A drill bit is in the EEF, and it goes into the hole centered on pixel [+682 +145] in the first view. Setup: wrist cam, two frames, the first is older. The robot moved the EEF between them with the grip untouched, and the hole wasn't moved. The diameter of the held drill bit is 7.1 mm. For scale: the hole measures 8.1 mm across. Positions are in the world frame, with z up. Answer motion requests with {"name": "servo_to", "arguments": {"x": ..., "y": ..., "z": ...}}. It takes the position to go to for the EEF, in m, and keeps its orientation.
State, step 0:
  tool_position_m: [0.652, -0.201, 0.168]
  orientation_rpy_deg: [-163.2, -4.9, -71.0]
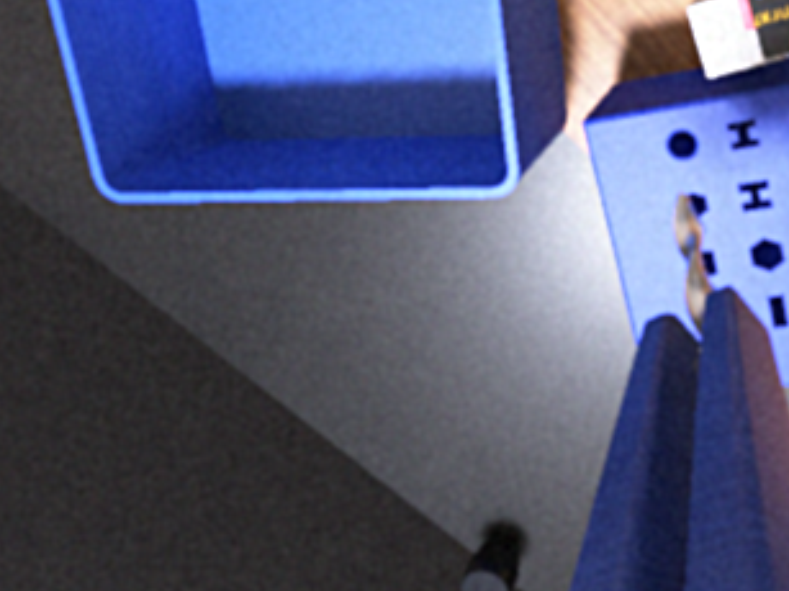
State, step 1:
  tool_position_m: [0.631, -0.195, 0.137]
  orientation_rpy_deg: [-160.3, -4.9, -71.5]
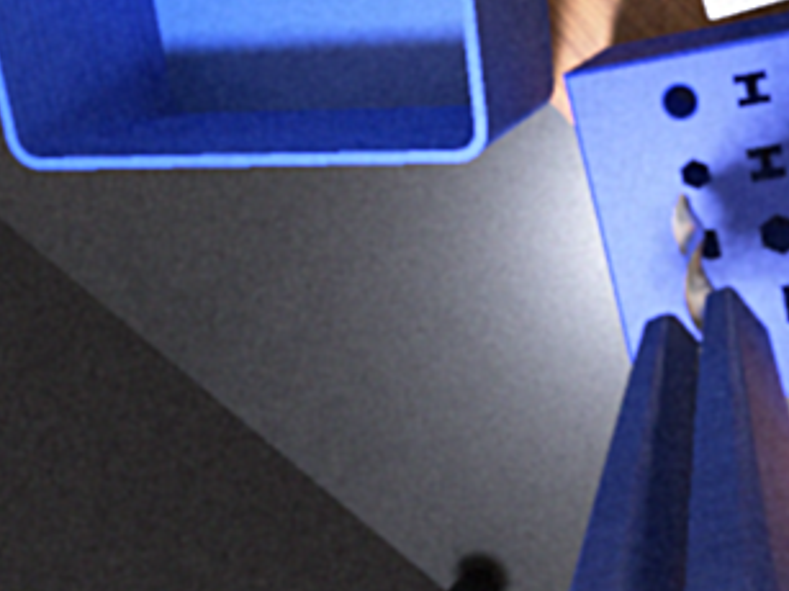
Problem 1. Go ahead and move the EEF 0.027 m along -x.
{"name": "servo_to", "arguments": {"x": 0.604, "y": -0.195, "z": 0.137}}
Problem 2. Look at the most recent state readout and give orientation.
[-160.3, -4.9, -71.5]
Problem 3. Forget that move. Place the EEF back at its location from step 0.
{"name": "servo_to", "arguments": {"x": 0.652, "y": -0.201, "z": 0.168}}
